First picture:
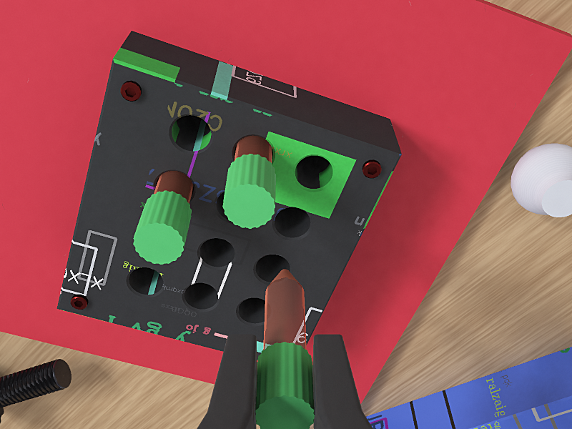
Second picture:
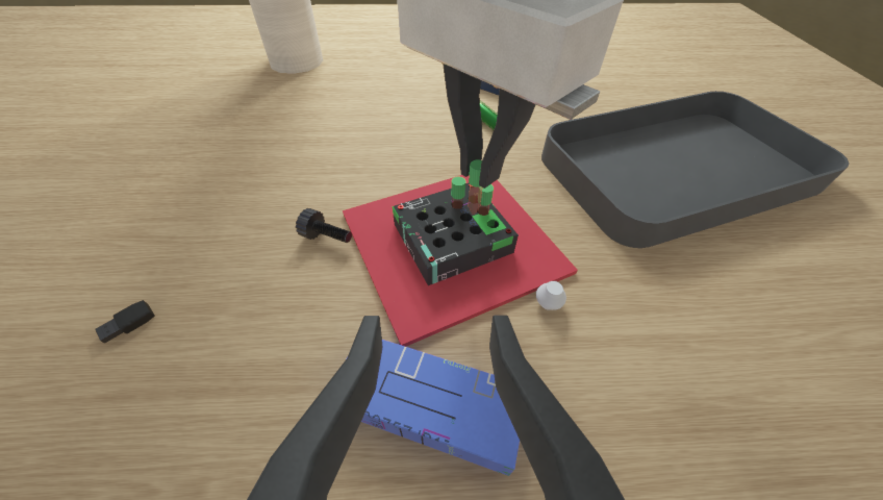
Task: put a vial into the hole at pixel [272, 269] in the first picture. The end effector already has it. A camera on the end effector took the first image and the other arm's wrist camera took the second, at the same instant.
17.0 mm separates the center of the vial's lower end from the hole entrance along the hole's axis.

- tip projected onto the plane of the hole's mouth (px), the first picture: (284, 232)
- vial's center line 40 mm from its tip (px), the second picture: (478, 168)
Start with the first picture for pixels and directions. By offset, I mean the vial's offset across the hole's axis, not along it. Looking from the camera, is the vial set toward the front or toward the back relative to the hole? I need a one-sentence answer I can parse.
It is set toward the front.
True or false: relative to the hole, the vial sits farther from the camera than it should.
False
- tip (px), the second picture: (473, 213)
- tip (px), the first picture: (284, 272)
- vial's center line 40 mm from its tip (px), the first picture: (284, 406)
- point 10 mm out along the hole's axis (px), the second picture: (458, 226)
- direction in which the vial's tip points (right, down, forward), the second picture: [-0.01, 0.65, 0.76]
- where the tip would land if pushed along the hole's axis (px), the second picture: (471, 230)
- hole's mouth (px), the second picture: (457, 235)
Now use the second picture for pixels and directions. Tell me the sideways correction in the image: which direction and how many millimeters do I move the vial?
Left, 10 mm
